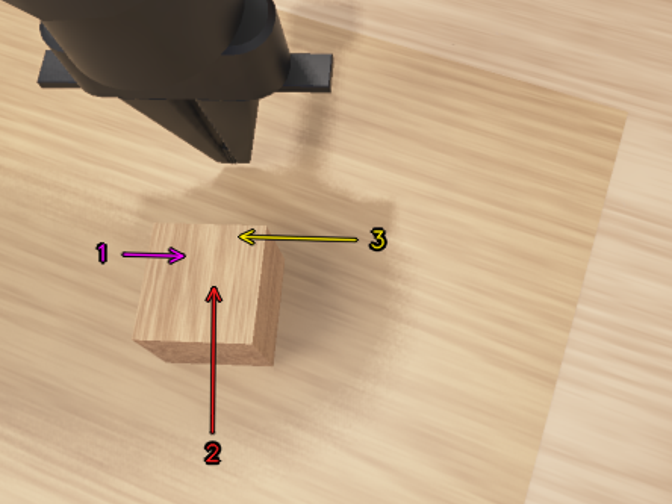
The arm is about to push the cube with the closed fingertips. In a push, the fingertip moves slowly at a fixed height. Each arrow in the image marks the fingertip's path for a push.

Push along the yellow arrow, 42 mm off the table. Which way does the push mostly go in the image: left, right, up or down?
left

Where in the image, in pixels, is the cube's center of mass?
(214, 296)

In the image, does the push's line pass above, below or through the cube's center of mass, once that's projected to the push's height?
Above it

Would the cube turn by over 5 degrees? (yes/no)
yes
